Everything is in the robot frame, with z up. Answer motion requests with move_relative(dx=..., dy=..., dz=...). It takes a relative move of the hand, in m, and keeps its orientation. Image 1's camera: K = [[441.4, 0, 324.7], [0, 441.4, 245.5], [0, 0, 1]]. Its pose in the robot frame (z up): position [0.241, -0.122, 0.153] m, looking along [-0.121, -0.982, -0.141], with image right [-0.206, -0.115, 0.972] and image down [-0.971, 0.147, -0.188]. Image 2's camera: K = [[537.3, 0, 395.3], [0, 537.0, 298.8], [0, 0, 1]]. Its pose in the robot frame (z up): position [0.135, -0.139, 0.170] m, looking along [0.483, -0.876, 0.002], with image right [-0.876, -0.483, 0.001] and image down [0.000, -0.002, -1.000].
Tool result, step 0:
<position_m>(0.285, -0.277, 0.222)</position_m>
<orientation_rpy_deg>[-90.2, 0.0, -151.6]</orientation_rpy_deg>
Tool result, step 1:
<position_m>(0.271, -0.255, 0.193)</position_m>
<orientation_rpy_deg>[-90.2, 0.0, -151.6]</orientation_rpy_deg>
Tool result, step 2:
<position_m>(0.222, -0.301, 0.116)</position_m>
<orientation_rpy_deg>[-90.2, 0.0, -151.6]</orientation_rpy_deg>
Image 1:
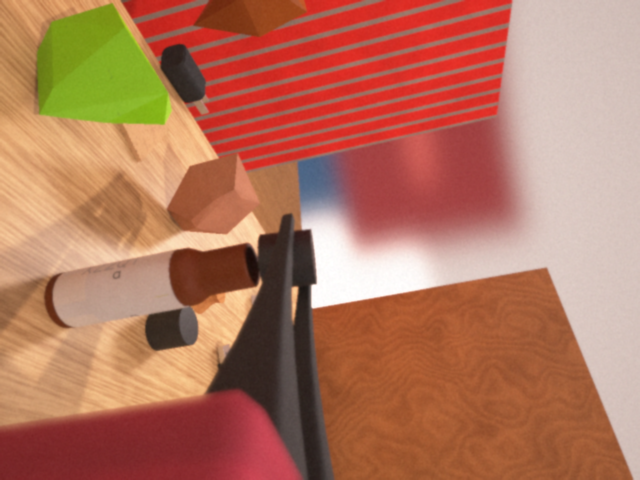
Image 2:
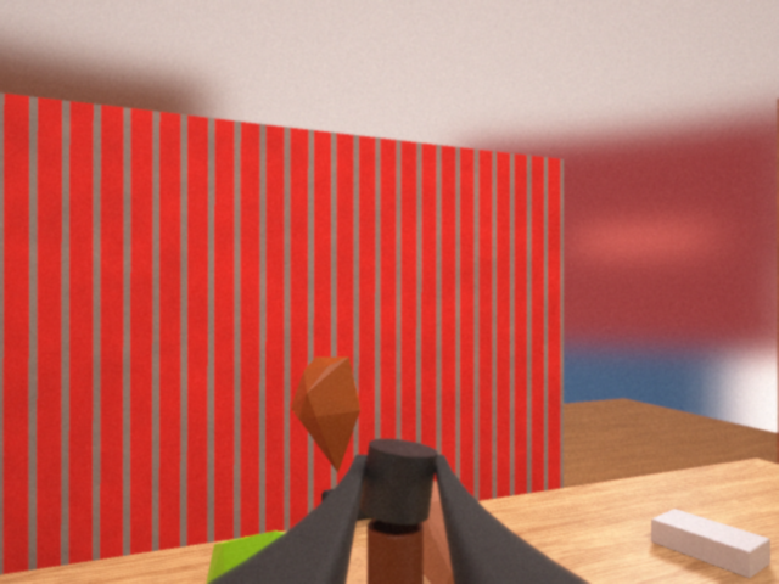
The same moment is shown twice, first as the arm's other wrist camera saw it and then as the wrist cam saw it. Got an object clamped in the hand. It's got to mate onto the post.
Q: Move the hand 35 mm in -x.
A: move_relative(dx=-0.035, dy=0.000, dz=0.000)
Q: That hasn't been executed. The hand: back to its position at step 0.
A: move_relative(dx=0.063, dy=0.024, dz=0.106)
